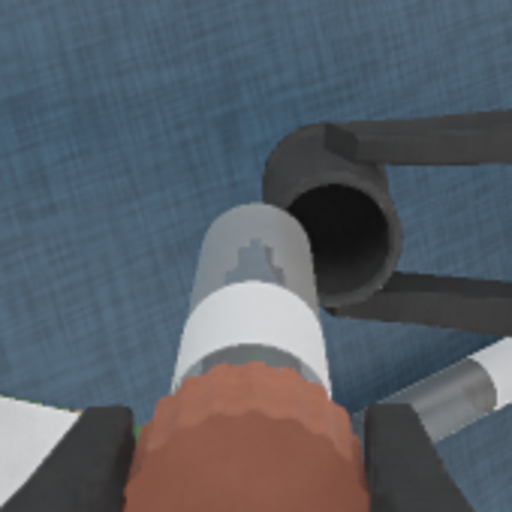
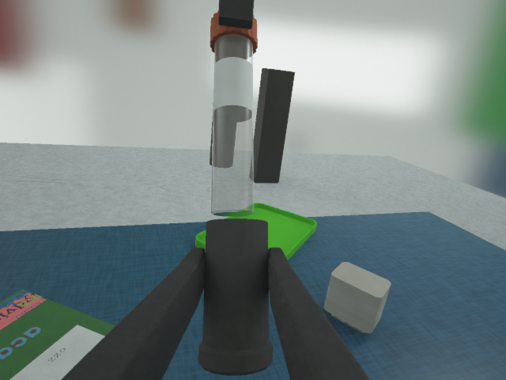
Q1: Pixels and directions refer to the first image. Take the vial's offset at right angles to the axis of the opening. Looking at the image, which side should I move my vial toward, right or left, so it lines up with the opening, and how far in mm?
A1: Right, 15.4 mm

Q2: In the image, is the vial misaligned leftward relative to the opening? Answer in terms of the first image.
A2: Yes

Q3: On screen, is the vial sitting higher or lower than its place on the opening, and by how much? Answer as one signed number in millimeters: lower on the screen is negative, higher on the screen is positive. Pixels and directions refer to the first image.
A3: -1.5 mm

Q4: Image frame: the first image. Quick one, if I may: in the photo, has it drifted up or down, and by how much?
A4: Down, 1.5 mm

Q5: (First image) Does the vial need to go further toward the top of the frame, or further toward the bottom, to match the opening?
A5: Further toward the top
